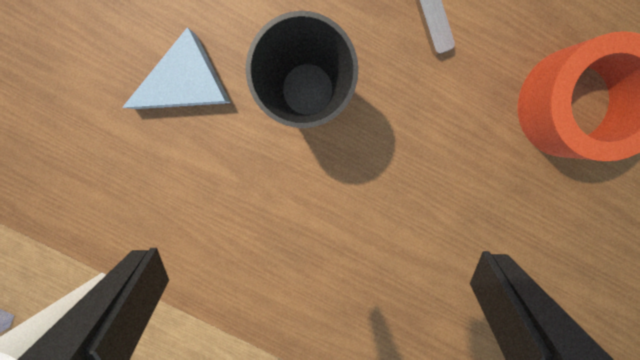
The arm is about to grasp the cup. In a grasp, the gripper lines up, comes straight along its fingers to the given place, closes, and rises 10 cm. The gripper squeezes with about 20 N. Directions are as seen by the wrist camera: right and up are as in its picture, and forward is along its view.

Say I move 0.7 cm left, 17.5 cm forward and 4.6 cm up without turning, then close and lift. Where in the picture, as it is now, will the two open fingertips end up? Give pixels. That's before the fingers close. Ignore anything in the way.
(253, 159) and (370, 161)

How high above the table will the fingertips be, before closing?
5.0 cm

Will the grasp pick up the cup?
No.

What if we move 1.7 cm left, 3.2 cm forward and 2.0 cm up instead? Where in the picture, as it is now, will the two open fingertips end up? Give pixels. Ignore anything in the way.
(161, 199) and (399, 202)

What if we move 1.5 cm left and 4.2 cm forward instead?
(175, 240) and (398, 242)
